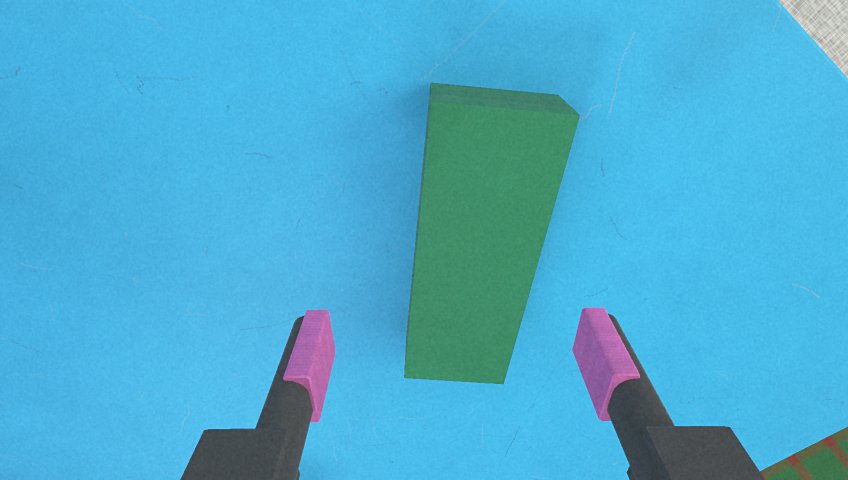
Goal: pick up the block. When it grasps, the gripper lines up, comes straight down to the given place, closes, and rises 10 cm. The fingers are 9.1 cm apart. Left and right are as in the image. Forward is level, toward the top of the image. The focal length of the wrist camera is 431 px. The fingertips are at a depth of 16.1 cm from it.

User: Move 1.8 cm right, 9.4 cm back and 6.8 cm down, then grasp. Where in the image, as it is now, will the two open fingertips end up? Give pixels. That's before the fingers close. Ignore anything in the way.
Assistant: (399, 364) and (545, 363)

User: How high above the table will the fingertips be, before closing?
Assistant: 0.9 cm

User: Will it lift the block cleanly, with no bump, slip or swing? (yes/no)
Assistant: no

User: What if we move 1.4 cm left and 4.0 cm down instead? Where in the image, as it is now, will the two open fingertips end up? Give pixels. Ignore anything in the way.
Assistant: (317, 269) and (518, 267)

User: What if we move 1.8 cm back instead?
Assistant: (337, 364) and (567, 363)

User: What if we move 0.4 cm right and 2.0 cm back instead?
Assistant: (347, 369) and (576, 367)

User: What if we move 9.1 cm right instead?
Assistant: (575, 331) and (820, 330)

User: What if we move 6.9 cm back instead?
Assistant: (349, 442) and (547, 441)

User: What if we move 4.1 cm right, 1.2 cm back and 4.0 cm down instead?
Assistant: (438, 290) and (633, 288)

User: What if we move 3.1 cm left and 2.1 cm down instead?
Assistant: (267, 295) and (486, 293)
